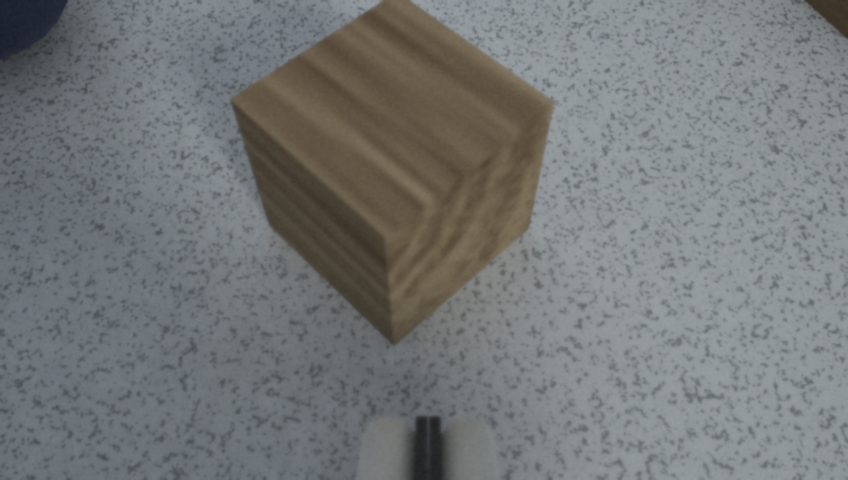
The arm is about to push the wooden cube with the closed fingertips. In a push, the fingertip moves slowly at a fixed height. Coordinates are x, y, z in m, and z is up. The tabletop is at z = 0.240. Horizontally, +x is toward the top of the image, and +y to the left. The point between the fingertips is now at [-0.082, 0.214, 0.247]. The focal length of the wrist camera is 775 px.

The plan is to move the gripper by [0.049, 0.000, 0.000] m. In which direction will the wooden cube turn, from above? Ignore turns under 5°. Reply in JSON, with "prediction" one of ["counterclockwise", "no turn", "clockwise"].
{"prediction": "no turn"}
